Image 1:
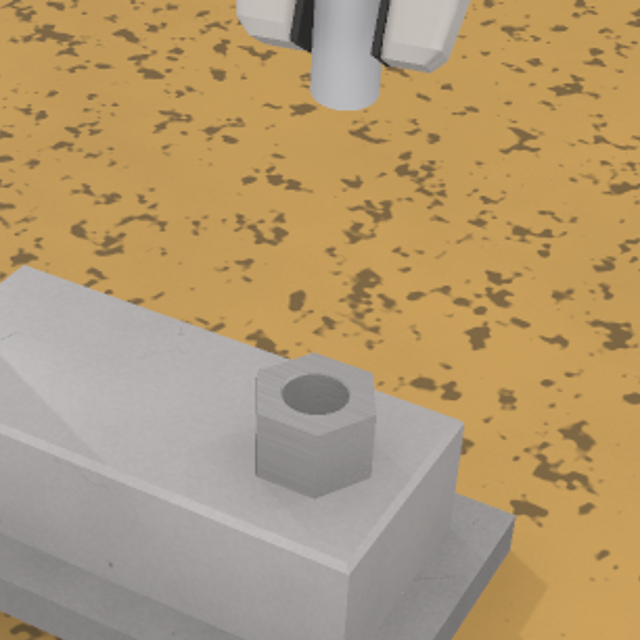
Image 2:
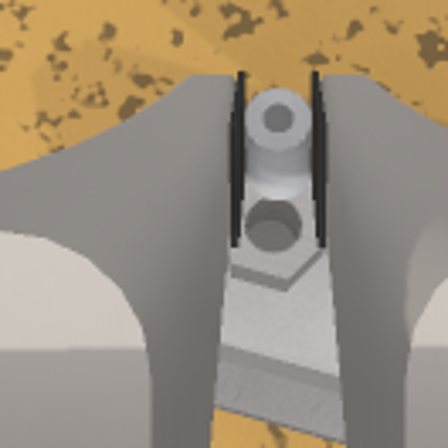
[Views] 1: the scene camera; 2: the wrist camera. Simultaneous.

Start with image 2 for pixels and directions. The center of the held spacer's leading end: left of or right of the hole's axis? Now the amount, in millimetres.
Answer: 1.0 mm left
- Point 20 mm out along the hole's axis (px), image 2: [278, 192]
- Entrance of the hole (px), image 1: [315, 392]

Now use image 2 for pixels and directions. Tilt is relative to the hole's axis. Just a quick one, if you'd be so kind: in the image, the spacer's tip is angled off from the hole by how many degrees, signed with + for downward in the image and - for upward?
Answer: +7.7°

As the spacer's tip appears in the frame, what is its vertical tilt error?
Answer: Tip tilted down

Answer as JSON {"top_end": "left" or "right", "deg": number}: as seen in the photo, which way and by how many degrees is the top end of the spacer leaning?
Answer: {"top_end": "left", "deg": 2.3}

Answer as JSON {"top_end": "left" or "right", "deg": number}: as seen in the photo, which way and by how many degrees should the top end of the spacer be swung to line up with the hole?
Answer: {"top_end": "right", "deg": 2.3}
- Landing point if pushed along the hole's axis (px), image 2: [267, 243]

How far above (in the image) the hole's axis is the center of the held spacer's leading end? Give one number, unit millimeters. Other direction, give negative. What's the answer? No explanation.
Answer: -3.1

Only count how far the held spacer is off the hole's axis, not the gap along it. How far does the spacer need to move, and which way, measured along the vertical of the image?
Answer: 3.1 mm toward the top
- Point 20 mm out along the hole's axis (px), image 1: [322, 267]
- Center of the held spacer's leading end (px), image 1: [344, 90]
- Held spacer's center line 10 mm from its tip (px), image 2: [278, 138]
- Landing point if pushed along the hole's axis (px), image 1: [328, 380]
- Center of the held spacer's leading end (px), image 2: [278, 171]
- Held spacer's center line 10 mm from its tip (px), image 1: [350, 14]
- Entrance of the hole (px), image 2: [273, 224]
